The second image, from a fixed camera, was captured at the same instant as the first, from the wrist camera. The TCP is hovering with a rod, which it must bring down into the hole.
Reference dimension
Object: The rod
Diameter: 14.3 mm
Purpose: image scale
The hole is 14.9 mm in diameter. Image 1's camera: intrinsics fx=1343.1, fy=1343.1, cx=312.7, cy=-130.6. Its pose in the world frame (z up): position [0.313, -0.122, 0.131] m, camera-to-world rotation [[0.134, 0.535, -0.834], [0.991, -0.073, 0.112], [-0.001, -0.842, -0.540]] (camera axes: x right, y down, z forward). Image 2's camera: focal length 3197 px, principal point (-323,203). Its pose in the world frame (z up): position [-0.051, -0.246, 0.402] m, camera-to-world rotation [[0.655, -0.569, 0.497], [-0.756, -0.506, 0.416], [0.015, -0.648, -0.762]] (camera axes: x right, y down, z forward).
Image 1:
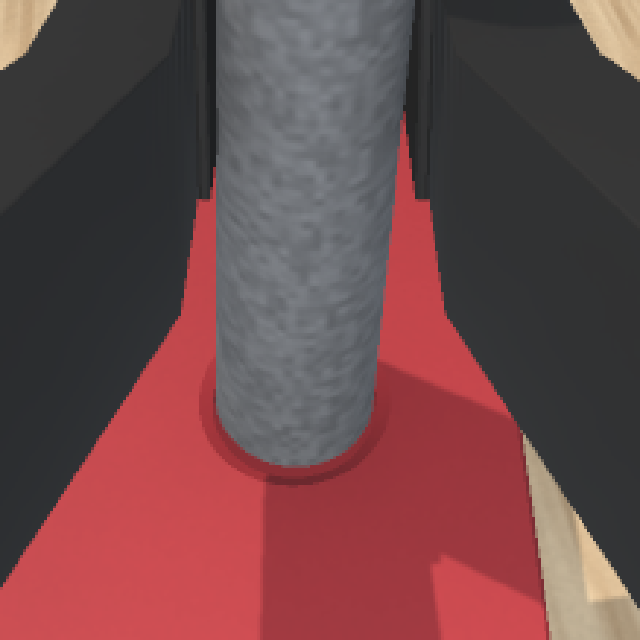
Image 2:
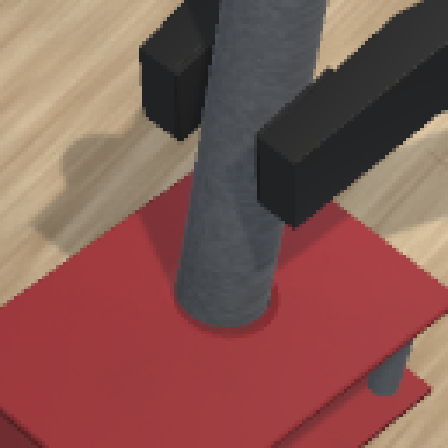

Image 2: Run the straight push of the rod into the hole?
Yes. It's lined up and straight, so push it straight in.
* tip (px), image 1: (294,394)
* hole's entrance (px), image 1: (294,397)
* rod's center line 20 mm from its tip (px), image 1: (302,242)
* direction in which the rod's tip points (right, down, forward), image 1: [-0.04, 0.84, 0.54]
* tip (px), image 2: (222,292)
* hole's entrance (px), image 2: (222,294)
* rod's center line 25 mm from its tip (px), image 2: (242,181)
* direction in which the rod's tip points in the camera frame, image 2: [0.01, 0.67, 0.74]
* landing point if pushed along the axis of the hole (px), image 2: (222,294)
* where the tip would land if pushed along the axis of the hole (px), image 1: (294,397)

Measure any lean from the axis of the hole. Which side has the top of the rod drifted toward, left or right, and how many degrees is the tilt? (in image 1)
Right, 2°

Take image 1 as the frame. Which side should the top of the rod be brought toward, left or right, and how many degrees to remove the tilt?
Left, 2°
